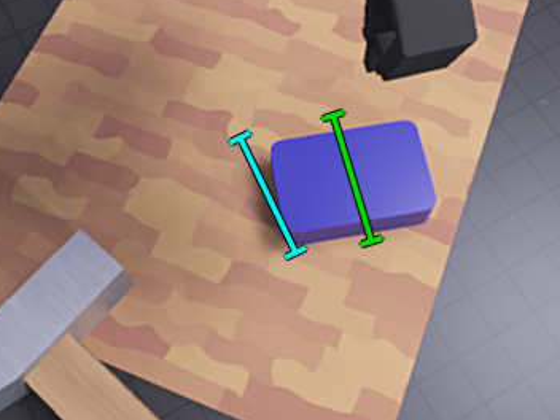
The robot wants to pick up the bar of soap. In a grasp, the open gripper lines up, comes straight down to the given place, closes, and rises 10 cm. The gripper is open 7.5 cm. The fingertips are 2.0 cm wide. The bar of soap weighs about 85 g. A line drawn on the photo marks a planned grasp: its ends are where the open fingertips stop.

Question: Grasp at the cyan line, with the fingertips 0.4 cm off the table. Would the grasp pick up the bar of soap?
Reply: No.
